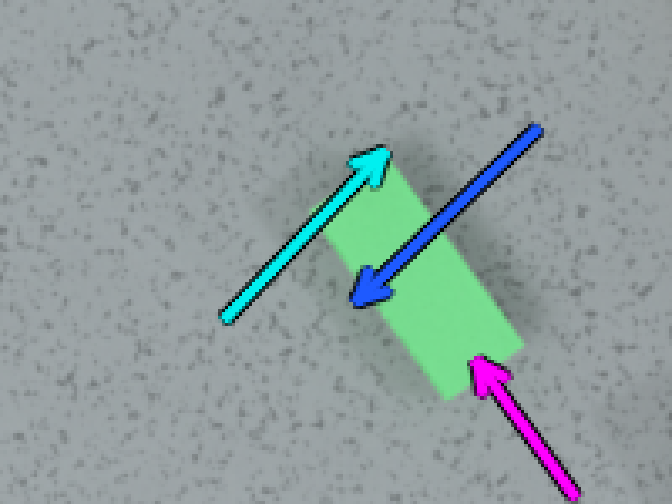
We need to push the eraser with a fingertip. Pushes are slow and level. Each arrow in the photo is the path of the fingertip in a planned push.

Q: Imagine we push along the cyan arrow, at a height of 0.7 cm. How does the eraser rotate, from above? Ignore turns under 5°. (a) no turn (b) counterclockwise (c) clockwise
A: c
